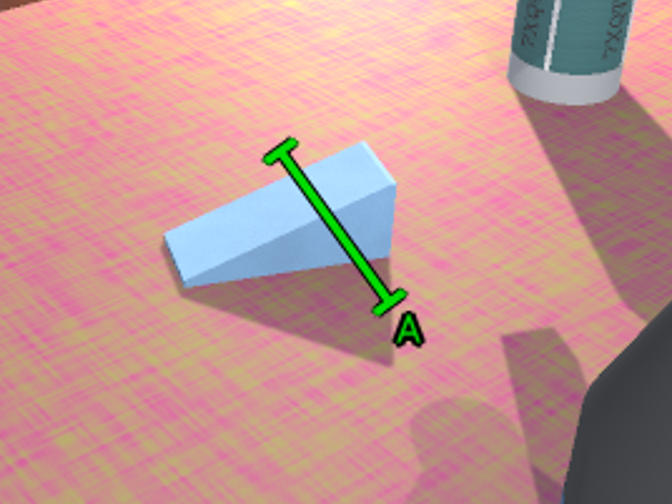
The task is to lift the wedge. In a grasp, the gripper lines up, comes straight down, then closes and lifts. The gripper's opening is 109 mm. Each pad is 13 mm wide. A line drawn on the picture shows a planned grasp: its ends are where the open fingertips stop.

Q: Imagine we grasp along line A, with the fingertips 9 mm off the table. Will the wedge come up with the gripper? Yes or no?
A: Yes
